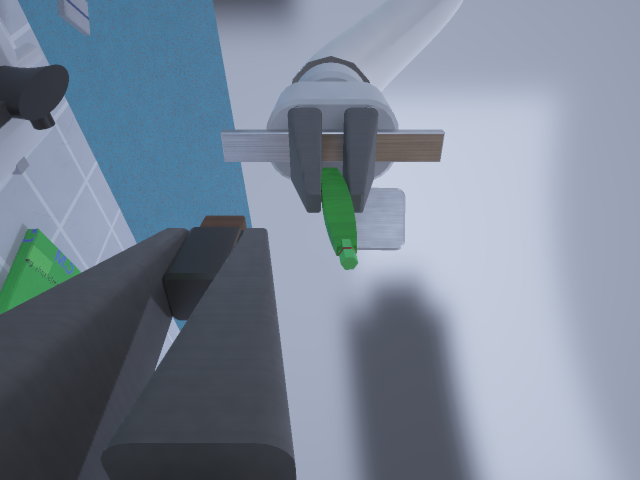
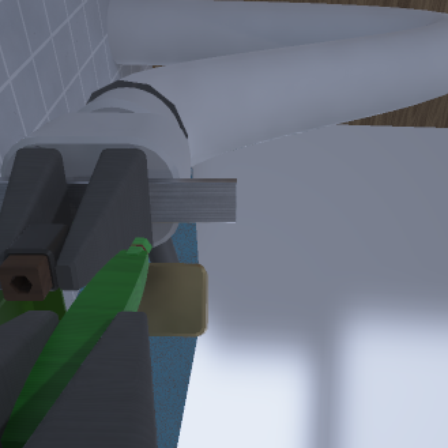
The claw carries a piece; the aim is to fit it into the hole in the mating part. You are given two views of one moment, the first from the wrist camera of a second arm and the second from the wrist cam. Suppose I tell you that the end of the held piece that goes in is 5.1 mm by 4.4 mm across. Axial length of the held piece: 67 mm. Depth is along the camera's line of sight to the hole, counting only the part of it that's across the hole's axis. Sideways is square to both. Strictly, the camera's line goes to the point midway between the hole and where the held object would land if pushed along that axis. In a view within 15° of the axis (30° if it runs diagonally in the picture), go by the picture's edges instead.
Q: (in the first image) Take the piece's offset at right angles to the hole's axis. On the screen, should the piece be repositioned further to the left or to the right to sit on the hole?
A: It should be repositioned further to the left.

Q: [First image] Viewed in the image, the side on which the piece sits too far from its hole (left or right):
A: Right

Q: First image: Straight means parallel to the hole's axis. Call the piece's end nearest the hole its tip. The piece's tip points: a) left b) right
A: b

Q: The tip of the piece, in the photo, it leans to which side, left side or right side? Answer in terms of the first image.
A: right

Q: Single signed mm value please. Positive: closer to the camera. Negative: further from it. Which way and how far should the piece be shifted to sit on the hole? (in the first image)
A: 6

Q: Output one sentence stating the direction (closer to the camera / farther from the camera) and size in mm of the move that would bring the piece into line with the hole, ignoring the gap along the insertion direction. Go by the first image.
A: Move it 6 mm closer to the camera.

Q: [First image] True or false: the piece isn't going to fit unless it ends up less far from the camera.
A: True
